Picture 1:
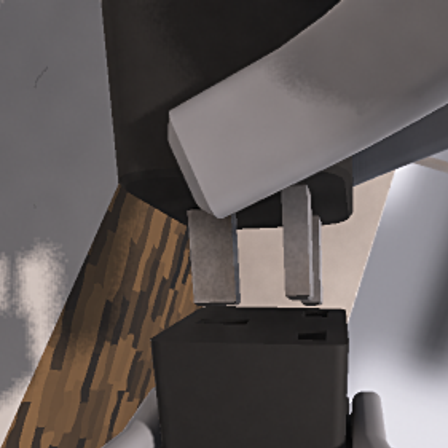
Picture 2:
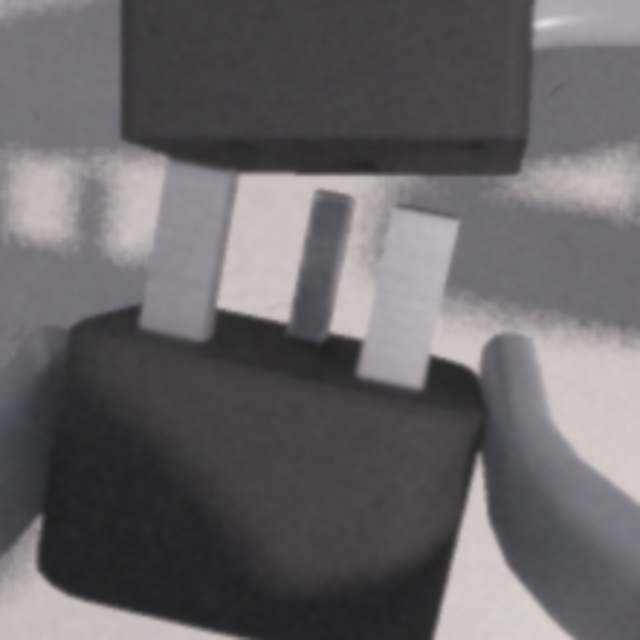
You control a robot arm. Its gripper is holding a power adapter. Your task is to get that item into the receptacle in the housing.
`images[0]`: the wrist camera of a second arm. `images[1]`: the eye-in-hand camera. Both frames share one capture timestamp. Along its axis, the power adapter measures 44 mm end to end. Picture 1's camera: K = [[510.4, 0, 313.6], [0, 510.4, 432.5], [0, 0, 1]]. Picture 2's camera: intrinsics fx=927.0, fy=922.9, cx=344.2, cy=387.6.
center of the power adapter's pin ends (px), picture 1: (256, 304)
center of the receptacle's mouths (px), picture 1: (263, 322)
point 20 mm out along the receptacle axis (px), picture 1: (260, 205)
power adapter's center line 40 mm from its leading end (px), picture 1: (245, 66)
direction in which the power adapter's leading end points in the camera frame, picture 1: [0.03, 0.98, 0.20]
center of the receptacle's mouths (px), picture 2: (342, 159)
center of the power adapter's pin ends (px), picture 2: (327, 189)
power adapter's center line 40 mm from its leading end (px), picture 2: (259, 538)
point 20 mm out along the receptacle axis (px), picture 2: (337, 350)
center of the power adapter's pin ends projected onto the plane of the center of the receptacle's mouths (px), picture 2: (328, 160)
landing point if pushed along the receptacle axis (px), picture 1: (257, 320)
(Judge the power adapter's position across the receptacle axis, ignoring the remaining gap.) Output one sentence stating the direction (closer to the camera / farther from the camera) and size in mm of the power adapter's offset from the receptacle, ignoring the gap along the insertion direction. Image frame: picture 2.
The power adapter is 1.6 mm farther from the camera.
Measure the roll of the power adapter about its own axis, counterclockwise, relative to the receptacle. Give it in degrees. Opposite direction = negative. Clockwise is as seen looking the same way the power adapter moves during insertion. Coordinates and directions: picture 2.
-3
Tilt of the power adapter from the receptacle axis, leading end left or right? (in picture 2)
right
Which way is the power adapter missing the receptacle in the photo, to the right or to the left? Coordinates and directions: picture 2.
It's missing it to the left.
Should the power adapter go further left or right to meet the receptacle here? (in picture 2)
right
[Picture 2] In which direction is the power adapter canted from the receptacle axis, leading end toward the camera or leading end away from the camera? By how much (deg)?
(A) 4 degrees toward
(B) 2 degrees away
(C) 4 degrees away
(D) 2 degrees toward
A
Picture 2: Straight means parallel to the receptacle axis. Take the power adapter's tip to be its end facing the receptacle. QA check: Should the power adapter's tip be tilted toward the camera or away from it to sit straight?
The tip should be tilted 4° away from the camera.
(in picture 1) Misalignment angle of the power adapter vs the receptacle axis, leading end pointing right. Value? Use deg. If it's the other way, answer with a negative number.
+1
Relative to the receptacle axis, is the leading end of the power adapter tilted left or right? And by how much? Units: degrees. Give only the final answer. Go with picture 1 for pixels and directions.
right, 1 degree
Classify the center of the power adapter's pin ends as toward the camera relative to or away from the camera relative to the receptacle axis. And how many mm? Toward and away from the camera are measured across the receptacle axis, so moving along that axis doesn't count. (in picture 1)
away, 1.8 mm
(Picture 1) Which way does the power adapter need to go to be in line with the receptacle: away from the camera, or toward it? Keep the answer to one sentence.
It needs to go toward the camera.
